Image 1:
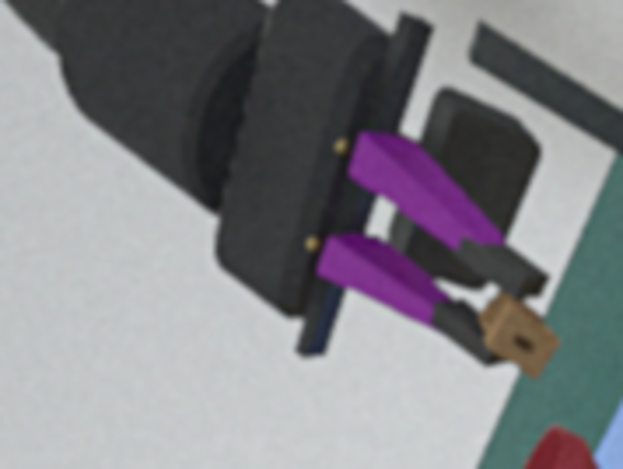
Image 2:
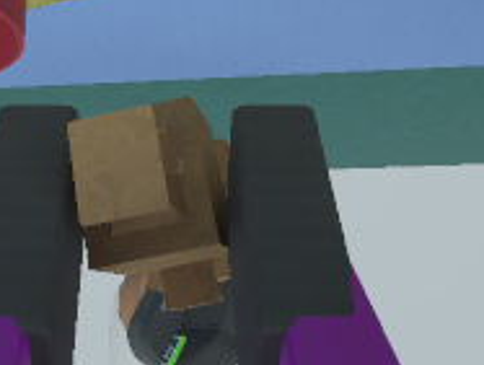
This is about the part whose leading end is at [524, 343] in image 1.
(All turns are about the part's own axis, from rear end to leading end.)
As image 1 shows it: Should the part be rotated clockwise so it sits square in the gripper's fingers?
No
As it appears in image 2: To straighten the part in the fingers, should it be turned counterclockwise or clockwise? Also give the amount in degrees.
Clockwise, 10 degrees
